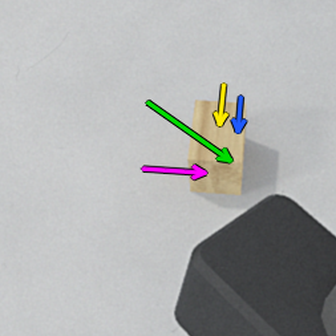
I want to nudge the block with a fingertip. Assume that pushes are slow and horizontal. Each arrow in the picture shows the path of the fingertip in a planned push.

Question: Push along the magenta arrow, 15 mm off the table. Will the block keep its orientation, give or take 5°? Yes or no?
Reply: No
